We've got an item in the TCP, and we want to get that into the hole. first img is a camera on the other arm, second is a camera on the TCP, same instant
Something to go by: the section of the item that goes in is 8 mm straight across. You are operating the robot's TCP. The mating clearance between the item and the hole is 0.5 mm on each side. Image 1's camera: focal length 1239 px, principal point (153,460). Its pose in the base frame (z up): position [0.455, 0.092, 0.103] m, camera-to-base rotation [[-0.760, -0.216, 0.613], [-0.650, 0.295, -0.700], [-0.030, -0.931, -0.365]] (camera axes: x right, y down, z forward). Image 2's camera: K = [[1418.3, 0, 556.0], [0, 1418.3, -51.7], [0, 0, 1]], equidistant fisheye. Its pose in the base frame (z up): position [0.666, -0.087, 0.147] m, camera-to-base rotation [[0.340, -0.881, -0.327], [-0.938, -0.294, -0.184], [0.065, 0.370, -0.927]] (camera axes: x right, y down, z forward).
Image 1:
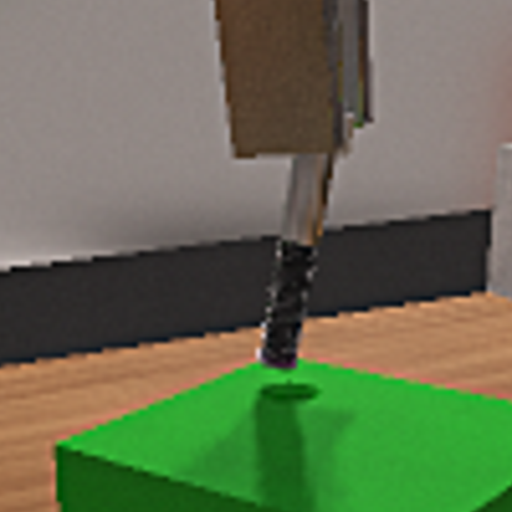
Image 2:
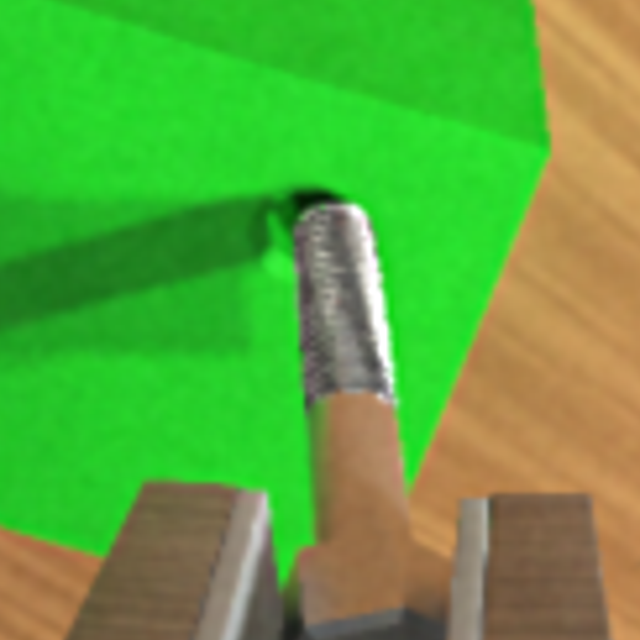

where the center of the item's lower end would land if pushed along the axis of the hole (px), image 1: (276,386)
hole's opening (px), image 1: (289,392)

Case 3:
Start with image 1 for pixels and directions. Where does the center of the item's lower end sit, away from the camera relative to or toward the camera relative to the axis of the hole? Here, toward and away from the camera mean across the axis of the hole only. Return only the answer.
away
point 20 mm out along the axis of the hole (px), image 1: (290,291)
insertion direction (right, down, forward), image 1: [0.03, 0.93, 0.36]
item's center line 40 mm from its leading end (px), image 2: (366,568)

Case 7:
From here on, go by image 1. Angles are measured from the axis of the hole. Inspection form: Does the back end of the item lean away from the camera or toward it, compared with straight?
The back end leans 4° away from the camera.
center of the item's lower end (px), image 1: (276,365)
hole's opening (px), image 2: (309,237)

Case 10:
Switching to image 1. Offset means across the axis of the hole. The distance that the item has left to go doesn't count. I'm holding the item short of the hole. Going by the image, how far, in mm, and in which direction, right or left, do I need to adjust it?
2.5 mm, right

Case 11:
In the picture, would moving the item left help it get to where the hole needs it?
No
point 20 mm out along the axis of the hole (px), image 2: (291,359)
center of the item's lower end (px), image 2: (333,232)

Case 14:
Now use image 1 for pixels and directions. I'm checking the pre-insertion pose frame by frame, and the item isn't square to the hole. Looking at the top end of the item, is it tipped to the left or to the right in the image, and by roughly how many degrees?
To the right, about 10°
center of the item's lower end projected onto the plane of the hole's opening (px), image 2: (336,208)
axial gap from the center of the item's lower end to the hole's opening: 4.3 mm

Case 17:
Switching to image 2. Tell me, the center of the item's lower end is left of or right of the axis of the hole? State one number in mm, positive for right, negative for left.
2.3

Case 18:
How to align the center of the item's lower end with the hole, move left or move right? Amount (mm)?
left, 2.3 mm
